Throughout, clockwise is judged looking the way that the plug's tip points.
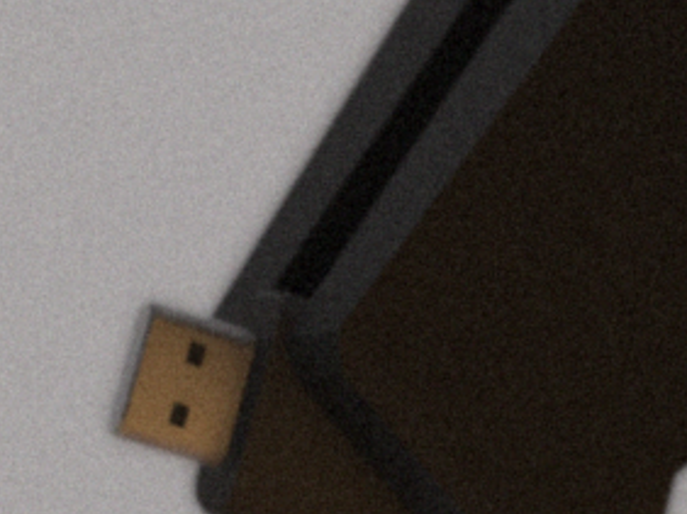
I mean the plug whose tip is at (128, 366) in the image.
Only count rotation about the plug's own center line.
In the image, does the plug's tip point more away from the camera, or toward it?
toward
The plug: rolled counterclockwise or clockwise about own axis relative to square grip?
counterclockwise
